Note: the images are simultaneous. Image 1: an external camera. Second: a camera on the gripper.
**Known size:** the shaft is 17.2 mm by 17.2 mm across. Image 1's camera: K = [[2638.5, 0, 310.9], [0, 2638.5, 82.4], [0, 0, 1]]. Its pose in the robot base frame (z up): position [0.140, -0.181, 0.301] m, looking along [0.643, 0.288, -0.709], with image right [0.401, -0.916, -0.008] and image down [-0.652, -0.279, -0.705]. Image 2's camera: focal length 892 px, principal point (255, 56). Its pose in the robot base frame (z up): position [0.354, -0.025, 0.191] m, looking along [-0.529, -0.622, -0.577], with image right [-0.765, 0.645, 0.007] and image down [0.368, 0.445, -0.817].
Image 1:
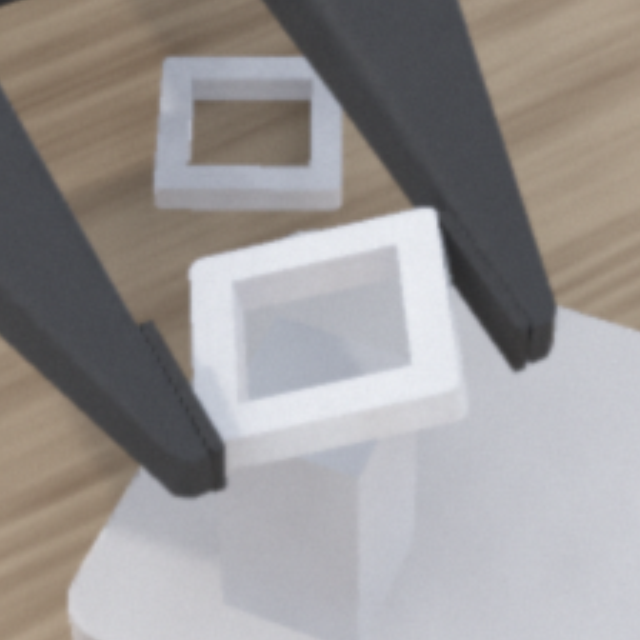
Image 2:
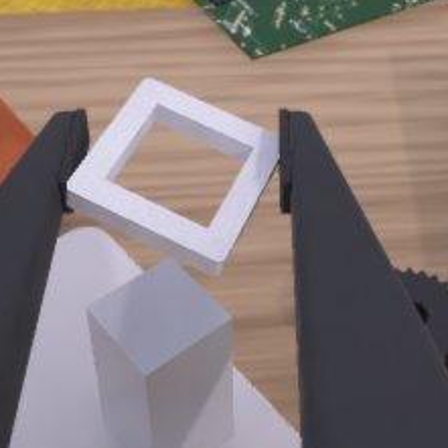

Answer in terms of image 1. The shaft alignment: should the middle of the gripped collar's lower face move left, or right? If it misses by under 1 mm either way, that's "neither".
Left
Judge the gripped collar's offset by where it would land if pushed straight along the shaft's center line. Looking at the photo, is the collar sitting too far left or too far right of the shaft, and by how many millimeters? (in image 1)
Too far right, 1.4 mm
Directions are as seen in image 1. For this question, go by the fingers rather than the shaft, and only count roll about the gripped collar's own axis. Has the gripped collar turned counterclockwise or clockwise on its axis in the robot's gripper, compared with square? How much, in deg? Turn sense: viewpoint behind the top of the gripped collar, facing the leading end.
23.2 deg clockwise
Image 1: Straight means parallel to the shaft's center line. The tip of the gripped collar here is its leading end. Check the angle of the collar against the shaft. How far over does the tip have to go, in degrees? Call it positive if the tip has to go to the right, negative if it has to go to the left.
-13.8°
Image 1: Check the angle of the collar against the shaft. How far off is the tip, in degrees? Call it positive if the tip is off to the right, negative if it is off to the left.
+13.8°
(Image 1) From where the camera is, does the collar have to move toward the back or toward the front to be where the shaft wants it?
back
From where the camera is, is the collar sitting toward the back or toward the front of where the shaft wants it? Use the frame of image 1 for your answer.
front
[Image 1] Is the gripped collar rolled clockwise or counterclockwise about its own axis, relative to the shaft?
Counterclockwise
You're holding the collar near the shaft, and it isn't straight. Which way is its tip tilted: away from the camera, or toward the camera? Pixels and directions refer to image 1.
toward
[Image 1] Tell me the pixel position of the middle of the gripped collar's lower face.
(330, 353)
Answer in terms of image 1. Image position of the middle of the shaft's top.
(317, 394)
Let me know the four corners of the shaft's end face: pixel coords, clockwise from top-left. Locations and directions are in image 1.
(277, 315), (419, 362), (358, 478), (212, 427)
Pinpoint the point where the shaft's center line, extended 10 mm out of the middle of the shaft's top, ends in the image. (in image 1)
(316, 336)
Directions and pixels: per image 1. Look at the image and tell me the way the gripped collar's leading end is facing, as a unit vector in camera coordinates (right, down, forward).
[0.25, 0.74, 0.62]
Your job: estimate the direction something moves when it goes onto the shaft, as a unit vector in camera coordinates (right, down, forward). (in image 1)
[0.01, 0.70, 0.71]
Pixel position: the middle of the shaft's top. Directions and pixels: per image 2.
(158, 312)
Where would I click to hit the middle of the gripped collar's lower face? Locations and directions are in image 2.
(177, 179)
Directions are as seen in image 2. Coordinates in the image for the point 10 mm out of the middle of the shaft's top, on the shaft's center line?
(155, 271)
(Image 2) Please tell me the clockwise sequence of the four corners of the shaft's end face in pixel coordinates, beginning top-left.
(85, 306), (170, 256), (232, 317), (144, 376)
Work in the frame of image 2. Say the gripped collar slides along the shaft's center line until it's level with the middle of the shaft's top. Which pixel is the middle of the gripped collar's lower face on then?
(182, 265)
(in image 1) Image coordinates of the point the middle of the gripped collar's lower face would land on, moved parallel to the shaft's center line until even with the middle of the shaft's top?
(330, 472)
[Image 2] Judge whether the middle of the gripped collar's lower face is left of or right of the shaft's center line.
Right
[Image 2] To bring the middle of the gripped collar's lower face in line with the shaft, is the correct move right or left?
Left
